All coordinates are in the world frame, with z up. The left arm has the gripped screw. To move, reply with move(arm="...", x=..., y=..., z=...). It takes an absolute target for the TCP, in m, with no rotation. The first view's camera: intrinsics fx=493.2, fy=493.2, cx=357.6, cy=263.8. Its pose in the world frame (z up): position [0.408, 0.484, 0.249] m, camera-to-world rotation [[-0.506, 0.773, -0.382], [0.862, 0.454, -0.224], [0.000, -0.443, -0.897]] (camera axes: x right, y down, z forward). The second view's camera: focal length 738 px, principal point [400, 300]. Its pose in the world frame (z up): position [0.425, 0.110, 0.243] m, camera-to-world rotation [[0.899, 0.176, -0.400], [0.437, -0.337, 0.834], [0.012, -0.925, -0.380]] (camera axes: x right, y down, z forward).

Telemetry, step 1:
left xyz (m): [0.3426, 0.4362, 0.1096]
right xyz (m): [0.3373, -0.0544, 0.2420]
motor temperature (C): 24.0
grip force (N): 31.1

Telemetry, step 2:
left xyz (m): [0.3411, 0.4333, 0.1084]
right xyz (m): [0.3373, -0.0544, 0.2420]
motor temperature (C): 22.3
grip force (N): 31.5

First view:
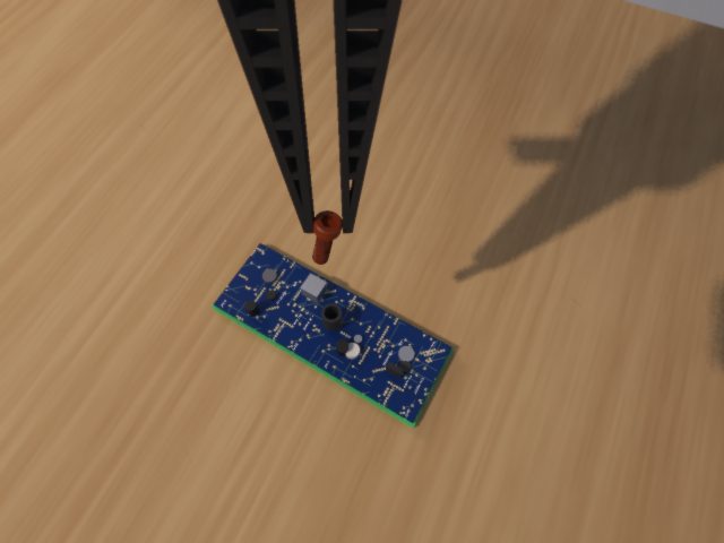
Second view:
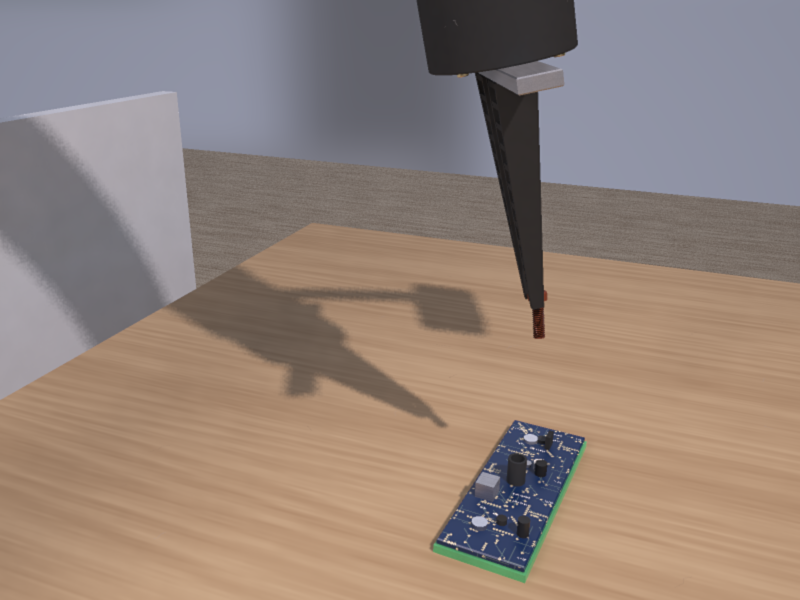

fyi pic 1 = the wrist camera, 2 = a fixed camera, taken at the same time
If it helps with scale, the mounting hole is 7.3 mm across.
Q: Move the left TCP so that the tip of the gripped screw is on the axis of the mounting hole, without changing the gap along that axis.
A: move(arm="left", x=0.3363, y=0.4310, z=0.1084)
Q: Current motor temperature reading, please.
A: 22.3 C
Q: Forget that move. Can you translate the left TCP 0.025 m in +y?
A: move(arm="left", x=0.3411, y=0.4583, z=0.1084)
